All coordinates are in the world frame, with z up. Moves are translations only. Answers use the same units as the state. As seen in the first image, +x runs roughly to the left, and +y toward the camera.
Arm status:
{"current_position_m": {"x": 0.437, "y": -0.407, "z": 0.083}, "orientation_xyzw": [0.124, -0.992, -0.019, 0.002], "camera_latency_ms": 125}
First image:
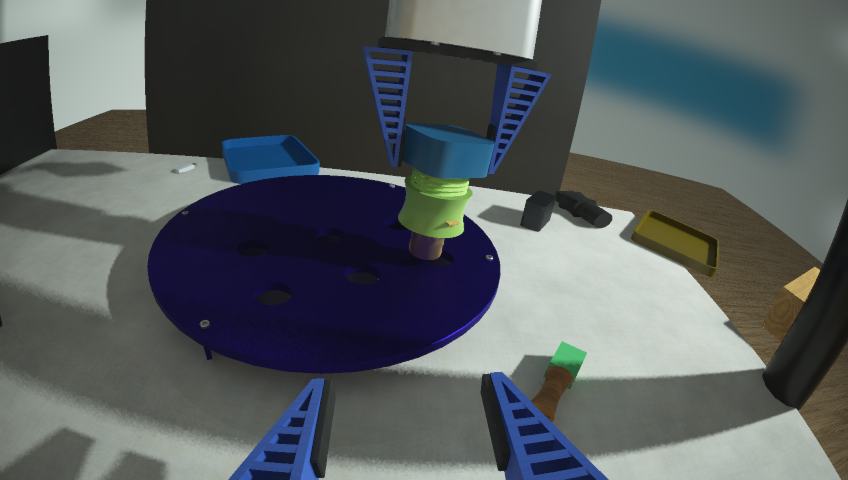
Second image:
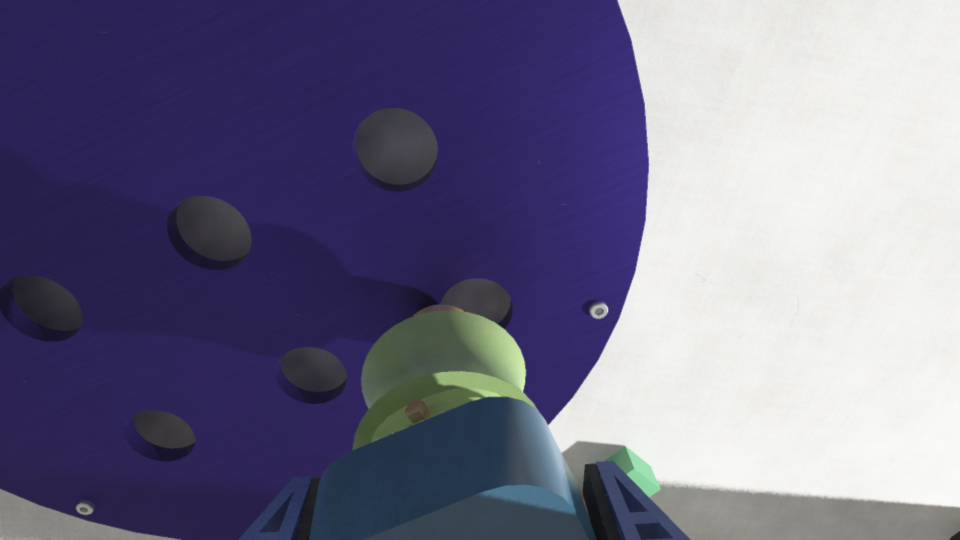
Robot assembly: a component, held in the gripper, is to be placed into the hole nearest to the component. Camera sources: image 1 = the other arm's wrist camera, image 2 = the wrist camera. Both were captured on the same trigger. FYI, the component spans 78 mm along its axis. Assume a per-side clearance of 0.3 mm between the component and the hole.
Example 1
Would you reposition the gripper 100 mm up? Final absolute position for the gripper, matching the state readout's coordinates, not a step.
{"x": 0.437, "y": -0.407, "z": 0.183}
